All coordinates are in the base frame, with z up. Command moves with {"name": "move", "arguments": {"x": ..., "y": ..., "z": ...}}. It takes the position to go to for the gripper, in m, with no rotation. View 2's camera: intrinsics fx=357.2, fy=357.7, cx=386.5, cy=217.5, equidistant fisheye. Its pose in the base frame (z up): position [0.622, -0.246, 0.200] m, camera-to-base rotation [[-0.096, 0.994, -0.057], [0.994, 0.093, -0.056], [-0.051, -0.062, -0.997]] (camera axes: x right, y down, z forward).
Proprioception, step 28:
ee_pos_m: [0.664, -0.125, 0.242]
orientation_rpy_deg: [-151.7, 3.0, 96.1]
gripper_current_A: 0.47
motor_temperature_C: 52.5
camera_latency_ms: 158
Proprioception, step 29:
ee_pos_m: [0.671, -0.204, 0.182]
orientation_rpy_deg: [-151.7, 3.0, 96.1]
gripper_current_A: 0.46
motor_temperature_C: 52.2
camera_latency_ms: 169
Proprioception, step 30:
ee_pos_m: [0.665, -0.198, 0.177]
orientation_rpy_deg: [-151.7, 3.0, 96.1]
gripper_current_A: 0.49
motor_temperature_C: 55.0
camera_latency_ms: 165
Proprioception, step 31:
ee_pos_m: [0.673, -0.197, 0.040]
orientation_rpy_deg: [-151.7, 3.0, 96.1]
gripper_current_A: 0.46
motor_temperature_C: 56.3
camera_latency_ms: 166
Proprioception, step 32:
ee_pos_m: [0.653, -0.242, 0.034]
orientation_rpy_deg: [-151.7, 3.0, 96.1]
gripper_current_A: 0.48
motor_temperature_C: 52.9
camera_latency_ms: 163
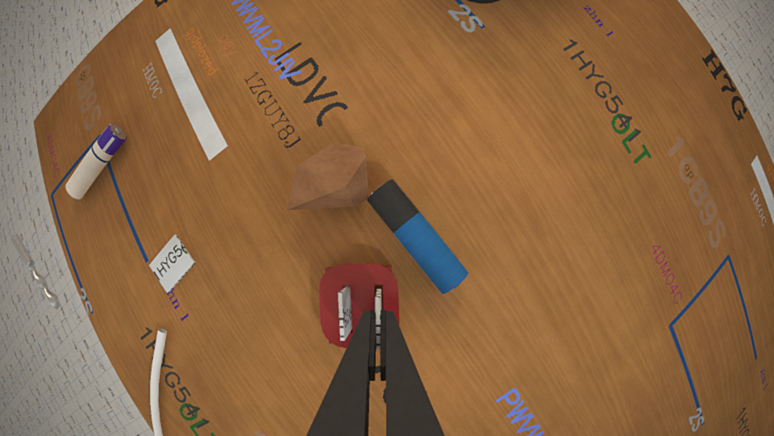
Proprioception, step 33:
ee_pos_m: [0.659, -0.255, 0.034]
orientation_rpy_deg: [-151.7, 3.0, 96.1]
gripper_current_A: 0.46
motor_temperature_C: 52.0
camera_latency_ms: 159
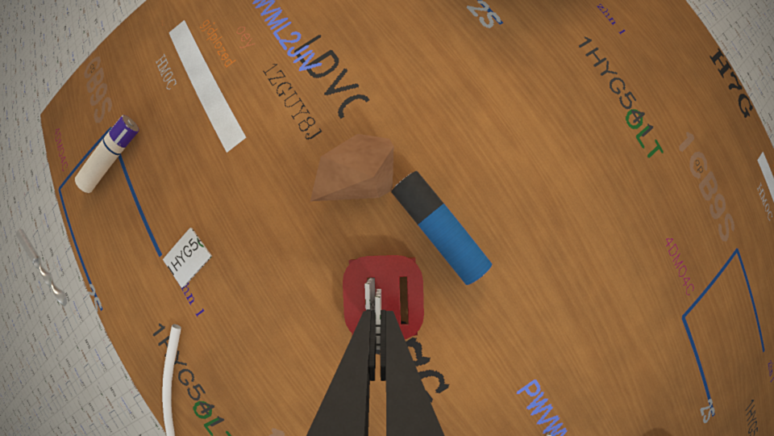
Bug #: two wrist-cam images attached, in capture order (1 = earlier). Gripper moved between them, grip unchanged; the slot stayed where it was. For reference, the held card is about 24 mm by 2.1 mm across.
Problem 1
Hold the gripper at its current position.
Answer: {"name": "move", "arguments": {"x": 0.659, "y": -0.255, "z": 0.034}}

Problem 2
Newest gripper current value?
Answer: 0.46 A
